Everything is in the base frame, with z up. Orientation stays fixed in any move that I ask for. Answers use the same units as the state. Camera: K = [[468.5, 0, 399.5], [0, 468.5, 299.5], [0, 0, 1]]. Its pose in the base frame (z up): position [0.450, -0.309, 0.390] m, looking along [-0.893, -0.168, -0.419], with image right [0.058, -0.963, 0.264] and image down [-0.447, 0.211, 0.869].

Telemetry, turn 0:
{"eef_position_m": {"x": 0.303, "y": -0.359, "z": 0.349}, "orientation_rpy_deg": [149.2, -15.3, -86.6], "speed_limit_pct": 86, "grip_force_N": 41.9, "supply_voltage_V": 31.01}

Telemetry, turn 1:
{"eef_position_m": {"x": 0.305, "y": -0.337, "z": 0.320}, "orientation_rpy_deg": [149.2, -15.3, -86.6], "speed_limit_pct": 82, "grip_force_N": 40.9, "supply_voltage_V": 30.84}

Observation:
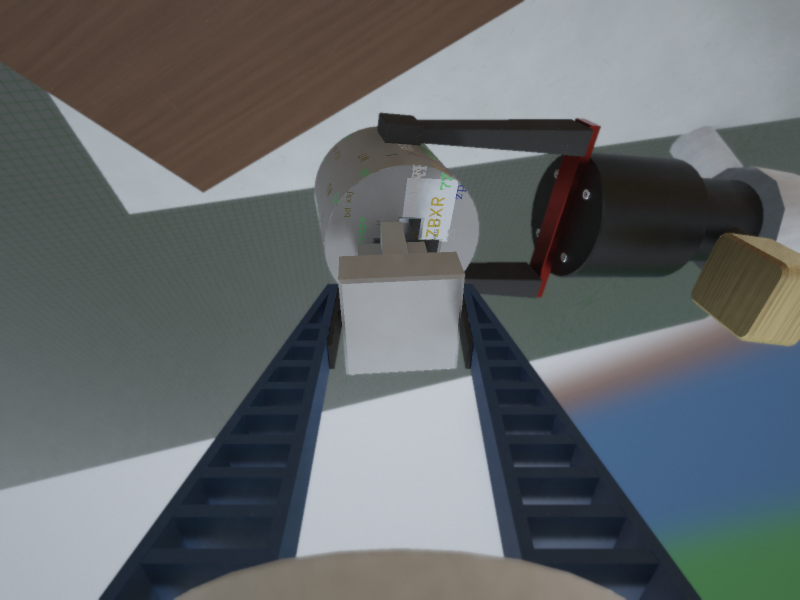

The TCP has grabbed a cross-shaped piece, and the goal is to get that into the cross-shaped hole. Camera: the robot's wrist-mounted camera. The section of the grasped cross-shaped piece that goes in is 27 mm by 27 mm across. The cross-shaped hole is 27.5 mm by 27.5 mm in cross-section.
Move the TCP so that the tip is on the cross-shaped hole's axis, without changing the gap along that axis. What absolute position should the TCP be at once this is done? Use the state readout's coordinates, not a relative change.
{"x": 0.304, "y": -0.344, "z": 0.321}
